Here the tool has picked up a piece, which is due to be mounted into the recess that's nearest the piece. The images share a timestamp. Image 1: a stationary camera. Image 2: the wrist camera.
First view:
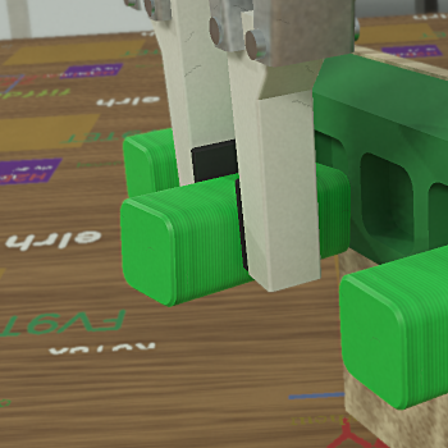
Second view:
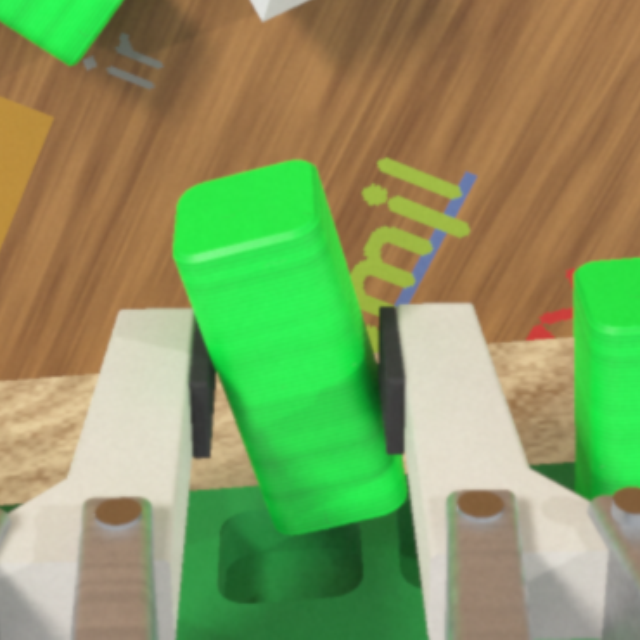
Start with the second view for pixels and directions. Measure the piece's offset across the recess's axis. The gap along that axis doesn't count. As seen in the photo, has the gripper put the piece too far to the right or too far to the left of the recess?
It has put it too far to the right.
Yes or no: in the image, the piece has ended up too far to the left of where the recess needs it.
No
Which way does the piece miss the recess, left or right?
right
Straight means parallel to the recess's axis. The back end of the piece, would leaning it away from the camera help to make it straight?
Yes
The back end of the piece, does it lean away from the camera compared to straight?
No
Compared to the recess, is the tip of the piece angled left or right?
Right.
